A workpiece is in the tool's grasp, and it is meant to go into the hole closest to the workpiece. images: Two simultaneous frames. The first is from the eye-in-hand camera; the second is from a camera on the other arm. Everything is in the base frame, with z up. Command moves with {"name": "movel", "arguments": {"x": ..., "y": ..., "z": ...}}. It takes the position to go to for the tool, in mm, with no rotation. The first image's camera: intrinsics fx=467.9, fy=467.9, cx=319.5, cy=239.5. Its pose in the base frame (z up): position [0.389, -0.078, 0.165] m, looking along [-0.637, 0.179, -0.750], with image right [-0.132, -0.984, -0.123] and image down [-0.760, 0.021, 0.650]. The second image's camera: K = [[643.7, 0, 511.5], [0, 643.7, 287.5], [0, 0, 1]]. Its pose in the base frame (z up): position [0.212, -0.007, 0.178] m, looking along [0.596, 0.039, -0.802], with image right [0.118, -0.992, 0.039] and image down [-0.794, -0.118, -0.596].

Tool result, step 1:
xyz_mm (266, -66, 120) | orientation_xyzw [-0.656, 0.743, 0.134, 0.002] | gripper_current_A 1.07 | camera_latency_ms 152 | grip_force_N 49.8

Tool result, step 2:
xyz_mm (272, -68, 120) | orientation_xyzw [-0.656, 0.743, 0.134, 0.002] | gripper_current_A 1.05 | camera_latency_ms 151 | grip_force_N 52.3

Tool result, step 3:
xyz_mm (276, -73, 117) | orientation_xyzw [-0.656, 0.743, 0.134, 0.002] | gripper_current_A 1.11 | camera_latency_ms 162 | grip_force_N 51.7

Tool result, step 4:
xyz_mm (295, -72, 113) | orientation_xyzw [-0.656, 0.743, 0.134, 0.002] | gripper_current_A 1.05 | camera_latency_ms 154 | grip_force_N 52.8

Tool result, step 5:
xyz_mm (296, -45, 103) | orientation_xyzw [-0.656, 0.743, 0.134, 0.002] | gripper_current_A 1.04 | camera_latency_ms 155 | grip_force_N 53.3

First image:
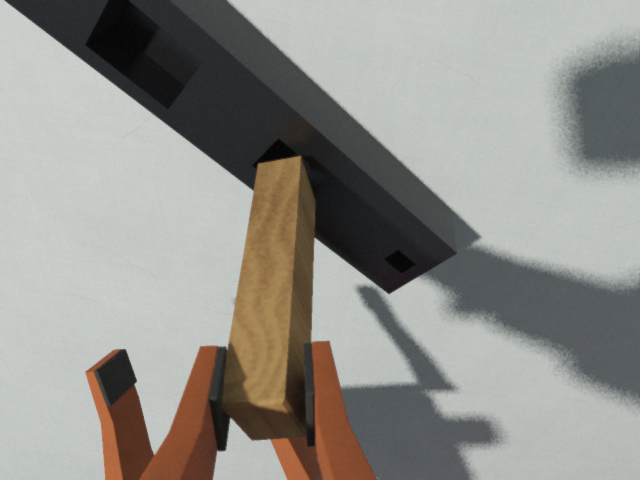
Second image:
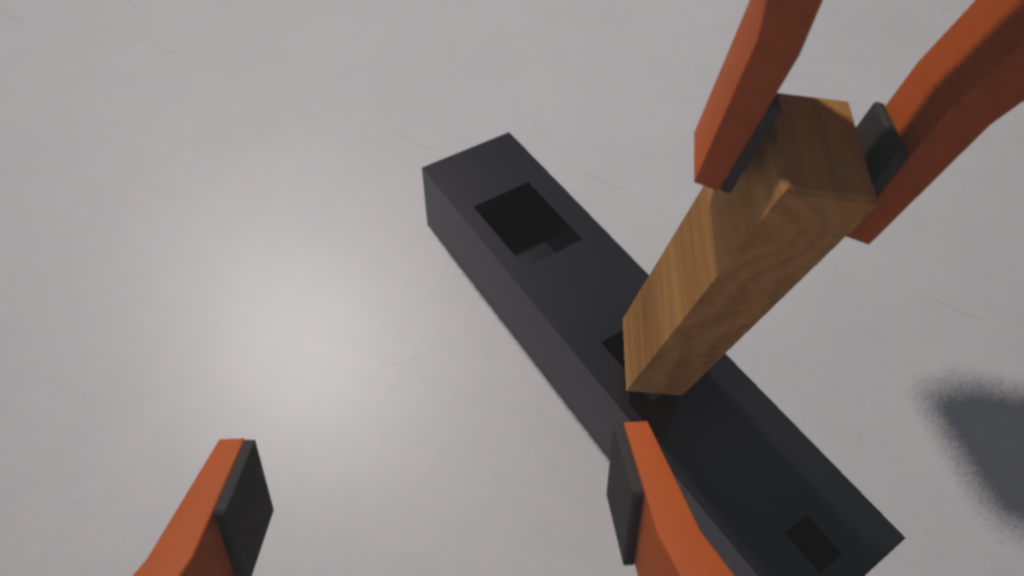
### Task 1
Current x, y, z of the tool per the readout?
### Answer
(296, -45, 103)
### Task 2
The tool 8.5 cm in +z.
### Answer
{"name": "movel", "arguments": {"x": 296, "y": -45, "z": 188}}
